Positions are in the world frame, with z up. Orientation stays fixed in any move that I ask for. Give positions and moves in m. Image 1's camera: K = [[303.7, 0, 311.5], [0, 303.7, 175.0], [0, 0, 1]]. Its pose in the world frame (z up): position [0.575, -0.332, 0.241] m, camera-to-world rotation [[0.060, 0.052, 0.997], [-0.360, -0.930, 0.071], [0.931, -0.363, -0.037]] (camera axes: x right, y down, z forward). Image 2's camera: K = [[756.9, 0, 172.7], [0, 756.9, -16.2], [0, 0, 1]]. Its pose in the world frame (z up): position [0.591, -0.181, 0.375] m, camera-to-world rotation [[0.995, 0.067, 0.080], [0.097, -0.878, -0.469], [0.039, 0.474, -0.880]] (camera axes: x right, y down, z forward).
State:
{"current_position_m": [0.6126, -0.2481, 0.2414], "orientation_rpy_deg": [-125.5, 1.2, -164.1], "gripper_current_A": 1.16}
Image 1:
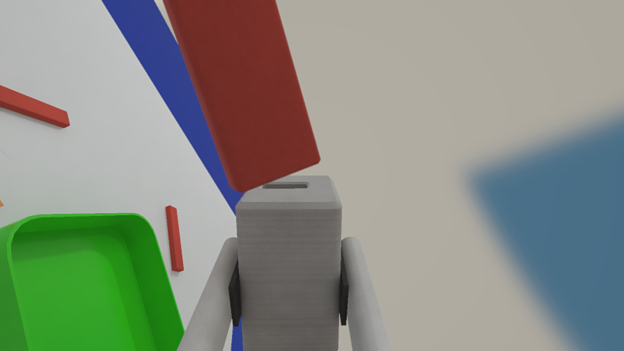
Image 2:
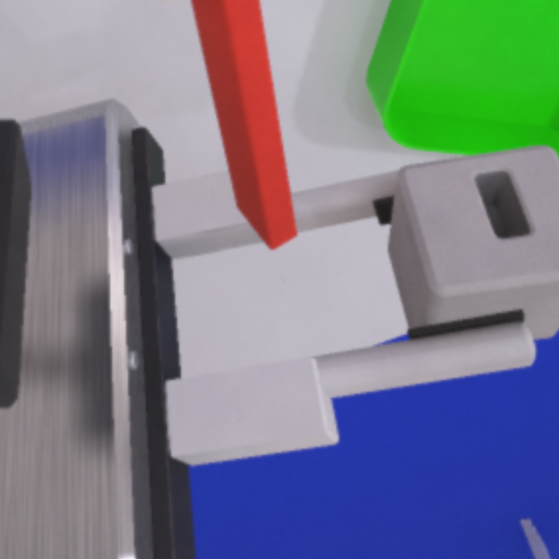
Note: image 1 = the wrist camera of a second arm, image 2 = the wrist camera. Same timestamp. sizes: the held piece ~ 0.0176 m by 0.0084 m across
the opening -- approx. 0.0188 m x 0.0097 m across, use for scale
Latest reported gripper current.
1.16 A

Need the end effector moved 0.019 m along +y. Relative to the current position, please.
[0.0000, 0.0190, 0.0000]

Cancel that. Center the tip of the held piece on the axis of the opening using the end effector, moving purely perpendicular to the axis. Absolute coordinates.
[0.6741, -0.2290, 0.2401]
